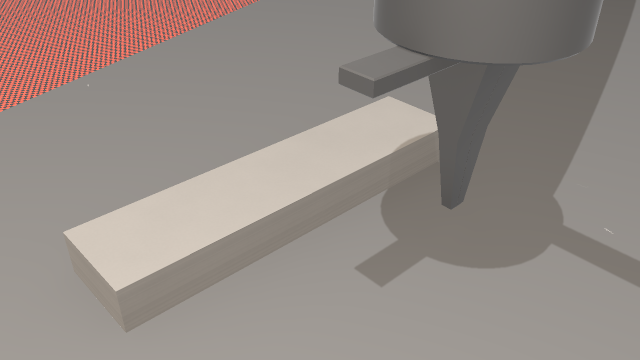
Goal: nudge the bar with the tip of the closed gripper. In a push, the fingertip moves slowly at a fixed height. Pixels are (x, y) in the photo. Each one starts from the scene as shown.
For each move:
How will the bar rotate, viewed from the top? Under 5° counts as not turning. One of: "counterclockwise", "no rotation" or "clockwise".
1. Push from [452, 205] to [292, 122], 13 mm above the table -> counterclockwise
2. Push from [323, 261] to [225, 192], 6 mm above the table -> clockwise
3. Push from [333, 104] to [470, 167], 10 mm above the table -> clockwise
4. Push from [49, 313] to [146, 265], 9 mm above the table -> no rotation
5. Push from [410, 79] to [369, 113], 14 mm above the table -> no rotation
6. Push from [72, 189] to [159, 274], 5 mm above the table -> counterclockwise
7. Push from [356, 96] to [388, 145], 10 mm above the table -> clockwise
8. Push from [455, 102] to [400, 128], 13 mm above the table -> no rotation
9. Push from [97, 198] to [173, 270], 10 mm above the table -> counterclockwise
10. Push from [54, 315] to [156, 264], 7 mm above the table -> no rotation
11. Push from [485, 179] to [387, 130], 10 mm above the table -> counterclockwise
